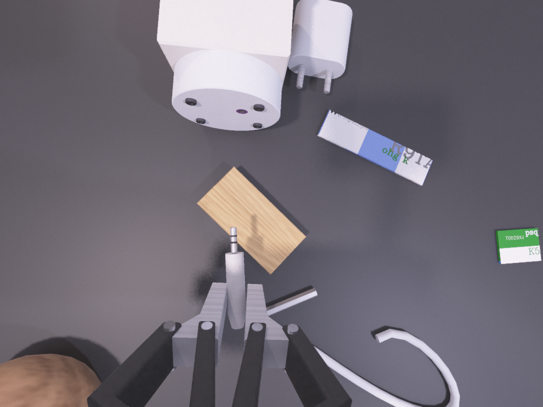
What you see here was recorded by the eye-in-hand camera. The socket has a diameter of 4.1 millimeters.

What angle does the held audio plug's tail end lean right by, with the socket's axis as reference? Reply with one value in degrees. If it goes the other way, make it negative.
6
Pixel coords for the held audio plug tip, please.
(233, 227)
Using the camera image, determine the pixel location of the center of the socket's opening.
(241, 111)
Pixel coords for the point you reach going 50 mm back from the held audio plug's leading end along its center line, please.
(237, 321)
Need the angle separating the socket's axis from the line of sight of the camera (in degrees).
68 deg
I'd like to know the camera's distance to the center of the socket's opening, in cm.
15.8 cm
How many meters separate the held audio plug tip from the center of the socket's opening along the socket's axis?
0.0637 m
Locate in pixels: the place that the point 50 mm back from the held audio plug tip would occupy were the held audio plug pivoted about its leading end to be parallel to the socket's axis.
(227, 321)
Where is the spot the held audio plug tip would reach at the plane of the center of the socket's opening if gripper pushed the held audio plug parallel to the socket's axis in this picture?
(240, 111)
